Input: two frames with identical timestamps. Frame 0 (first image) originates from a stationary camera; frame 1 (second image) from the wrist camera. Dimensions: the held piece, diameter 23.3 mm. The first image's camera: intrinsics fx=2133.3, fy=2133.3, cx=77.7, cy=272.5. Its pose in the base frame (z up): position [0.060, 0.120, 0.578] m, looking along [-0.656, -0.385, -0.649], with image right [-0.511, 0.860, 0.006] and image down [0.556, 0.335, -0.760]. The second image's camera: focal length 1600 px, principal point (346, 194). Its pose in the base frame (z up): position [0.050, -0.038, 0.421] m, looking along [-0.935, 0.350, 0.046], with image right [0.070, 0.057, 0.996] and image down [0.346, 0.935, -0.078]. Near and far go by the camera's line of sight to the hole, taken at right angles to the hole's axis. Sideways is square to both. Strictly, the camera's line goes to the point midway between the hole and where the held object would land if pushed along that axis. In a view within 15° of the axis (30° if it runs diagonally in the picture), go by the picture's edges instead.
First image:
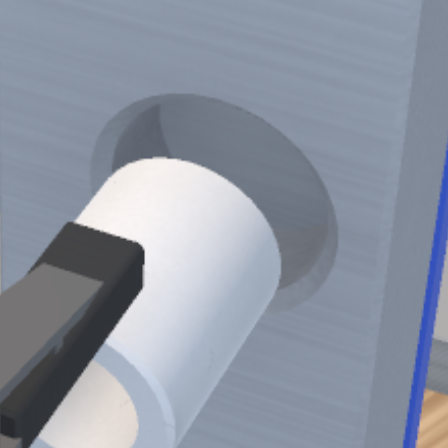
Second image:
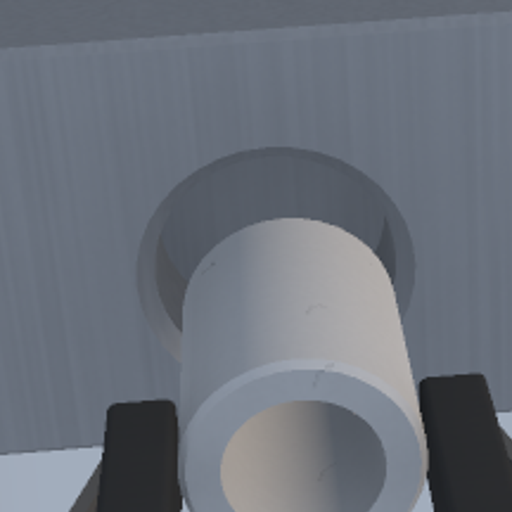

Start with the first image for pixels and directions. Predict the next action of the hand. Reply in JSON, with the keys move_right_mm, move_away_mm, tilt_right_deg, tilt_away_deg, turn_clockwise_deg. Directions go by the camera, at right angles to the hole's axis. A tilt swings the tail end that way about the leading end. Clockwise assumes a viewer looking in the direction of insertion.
{"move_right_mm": 0.0, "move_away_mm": 1.2, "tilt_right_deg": 0, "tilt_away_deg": 0, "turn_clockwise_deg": 0}
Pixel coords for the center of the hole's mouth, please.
(211, 208)
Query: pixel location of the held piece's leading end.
(186, 243)
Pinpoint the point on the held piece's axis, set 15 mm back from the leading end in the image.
(131, 320)
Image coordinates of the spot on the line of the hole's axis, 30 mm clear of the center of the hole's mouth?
(101, 363)
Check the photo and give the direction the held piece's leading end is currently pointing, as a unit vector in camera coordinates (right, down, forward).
[0.44, -0.58, 0.69]
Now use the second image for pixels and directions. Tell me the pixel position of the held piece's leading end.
(289, 314)
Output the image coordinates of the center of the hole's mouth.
(276, 275)
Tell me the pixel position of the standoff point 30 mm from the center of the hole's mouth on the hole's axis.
(287, 420)
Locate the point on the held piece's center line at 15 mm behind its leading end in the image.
(296, 386)
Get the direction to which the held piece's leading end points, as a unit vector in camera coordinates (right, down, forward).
[-0.08, -0.42, 0.90]
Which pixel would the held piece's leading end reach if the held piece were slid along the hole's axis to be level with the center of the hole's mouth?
(286, 278)
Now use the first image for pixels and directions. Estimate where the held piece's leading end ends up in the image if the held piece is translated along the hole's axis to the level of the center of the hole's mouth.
(215, 202)
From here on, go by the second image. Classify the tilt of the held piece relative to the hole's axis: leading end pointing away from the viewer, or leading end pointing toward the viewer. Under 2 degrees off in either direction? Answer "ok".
ok
